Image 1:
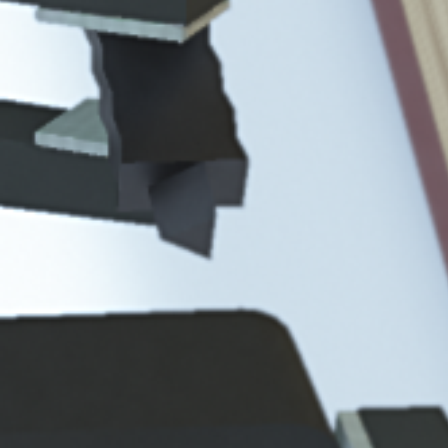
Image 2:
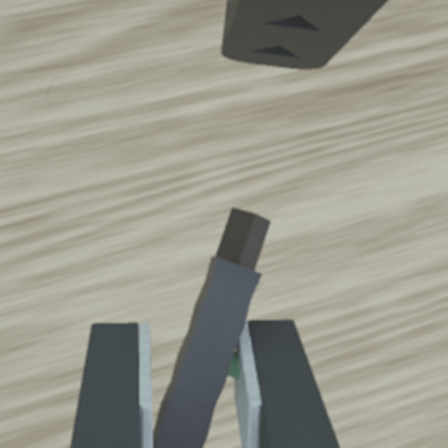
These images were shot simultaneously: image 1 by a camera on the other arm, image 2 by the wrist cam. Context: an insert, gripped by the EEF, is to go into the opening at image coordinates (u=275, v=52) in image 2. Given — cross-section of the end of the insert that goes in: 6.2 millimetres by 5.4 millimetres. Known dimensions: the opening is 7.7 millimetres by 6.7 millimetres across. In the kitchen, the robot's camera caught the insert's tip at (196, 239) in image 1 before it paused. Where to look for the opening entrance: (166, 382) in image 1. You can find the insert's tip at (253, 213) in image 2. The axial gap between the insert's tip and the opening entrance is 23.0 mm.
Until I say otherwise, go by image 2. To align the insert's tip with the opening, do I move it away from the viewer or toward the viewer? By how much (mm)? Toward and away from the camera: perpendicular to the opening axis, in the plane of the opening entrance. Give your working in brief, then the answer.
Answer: Image 2: tip at (253, 213), opening at (275, 52)
Image 1: tip at (196, 239), opening at (166, 382)
Let g be the gap along the axis, d the offset away from image 2's camera, and s the offset to the right in image 2
s ≈ -0.7 mm
In image 2 it looks 23.9 mm out along the axis: 0.98 g + 0.21 d = 23.9
In image 1 it looks 6.7 mm across the axis (right is positive): 0.93 d - 0.38 s = 6.7
Solving: g = 22.9 mm, d = 6.9 mm
=> 6.9 mm toward
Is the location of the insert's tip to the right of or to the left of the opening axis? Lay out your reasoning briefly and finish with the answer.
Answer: Tip at (253, 213), opening at (275, 52)
Gap along the axis ≈ 23.0 mm
Pushed straight in, it lands at (269, 61)
Its miss has a component of 5.1 px to the left
Scale that way ≈ 6.84 px/mm
Offset = 5.1 / 6.84 = 0.7 mm
=> Left
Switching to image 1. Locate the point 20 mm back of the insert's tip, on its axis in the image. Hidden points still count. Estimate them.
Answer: (164, 108)
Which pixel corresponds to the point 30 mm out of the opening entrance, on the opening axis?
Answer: (113, 205)
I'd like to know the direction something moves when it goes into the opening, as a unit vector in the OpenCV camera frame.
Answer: [0.04, 0.41, -0.91]
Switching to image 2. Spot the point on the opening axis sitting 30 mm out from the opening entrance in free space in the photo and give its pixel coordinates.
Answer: (253, 262)
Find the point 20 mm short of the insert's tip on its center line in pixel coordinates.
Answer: (208, 345)
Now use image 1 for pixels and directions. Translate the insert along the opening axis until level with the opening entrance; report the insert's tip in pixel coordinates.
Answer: (247, 379)
